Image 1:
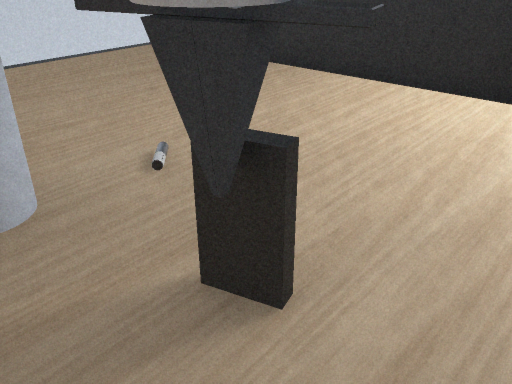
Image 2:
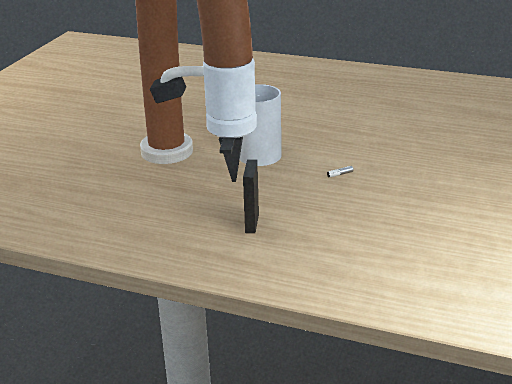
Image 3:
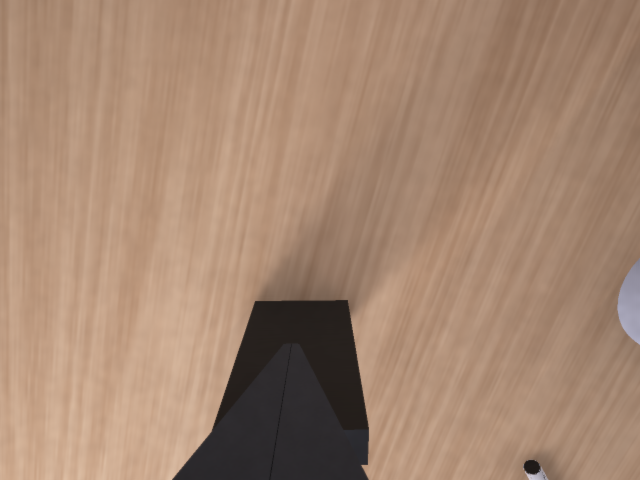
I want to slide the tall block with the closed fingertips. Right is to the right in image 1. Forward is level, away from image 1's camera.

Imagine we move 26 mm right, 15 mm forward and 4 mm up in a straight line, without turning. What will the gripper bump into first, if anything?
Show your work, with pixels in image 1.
Path of the gripper's tip: (220, 195) to (276, 173)
Height above the table: 71 mm to 75 mm
After 13 mm, a finger hits the tall block at (250, 141).
Answer: The tall block
